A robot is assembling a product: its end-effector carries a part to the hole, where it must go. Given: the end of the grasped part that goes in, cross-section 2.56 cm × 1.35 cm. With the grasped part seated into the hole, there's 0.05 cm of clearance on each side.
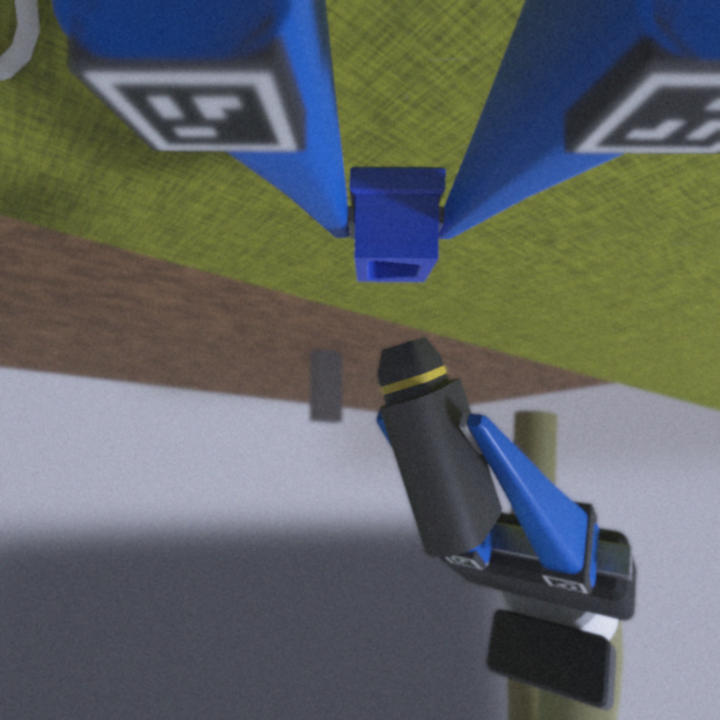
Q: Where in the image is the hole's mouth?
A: (393, 271)

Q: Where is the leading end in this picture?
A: (406, 342)

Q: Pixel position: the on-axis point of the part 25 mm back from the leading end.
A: (430, 421)

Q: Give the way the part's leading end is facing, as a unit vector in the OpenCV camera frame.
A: [-0.30, -0.95, 0.02]

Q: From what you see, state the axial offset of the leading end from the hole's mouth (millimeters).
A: 20.6

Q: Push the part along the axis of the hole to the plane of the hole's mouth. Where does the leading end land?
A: (406, 275)

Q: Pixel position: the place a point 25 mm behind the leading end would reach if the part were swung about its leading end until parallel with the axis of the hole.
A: (405, 424)

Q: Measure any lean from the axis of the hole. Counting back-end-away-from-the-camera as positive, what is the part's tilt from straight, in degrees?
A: 2 degrees

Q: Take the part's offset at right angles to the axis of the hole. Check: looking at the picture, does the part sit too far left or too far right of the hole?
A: Too far right

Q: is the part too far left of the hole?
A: no

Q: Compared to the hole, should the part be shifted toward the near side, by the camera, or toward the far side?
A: Toward the near side, 5.8 mm.

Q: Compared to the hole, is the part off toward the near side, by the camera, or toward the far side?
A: Toward the far side, 5.8 mm.

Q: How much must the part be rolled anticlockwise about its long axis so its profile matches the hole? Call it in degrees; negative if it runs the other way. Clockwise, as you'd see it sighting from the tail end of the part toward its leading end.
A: -30

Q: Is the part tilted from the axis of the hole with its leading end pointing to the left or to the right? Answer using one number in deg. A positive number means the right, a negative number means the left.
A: -18

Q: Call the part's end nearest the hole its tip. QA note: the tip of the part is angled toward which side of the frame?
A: Left

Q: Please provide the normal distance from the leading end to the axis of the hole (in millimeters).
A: 7.1
